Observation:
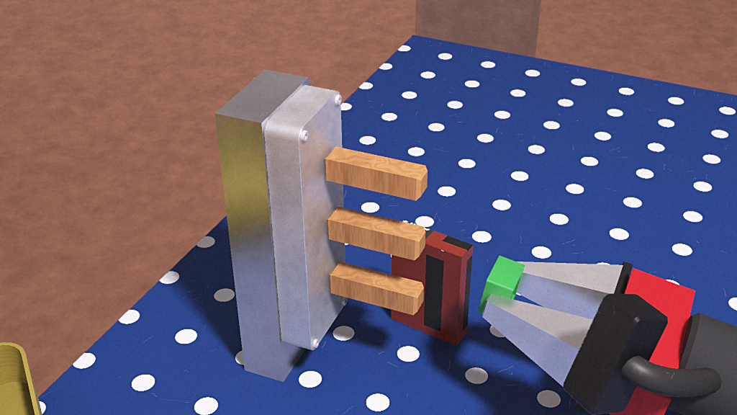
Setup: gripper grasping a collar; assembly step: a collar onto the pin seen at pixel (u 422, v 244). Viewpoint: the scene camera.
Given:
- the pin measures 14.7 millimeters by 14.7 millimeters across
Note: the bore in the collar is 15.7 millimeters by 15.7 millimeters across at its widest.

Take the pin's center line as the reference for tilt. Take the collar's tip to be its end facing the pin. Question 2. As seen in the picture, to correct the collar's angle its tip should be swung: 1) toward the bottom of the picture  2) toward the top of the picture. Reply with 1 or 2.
1

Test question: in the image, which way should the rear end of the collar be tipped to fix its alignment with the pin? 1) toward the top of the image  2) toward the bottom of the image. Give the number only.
1

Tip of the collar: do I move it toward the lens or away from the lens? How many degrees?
Away from the lens, 5°

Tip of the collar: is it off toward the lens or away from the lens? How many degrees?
Toward the lens, 5°

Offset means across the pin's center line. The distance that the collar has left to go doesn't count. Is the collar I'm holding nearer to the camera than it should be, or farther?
It's farther than it should be.

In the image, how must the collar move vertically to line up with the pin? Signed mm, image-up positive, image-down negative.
+13.1 mm

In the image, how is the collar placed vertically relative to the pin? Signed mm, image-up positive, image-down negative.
-13.1 mm
